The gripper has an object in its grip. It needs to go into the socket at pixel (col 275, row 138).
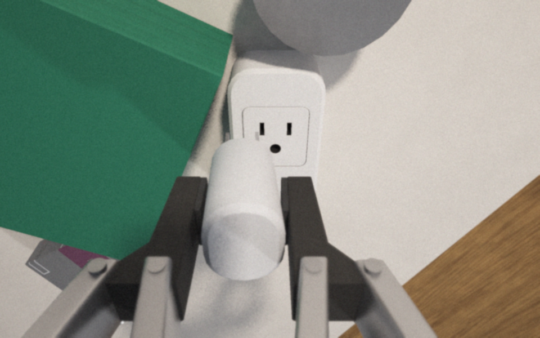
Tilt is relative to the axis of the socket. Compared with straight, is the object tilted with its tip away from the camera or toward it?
It's tilted with its tip away from the camera.

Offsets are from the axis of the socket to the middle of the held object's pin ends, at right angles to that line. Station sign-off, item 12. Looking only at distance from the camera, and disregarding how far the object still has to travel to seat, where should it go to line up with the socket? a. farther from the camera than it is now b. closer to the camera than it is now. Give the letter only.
a

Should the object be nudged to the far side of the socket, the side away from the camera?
Yes

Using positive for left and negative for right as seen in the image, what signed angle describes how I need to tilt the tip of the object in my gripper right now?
-3°

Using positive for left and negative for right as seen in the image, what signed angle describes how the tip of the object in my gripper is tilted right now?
3°

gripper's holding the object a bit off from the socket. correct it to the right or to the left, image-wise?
to the right
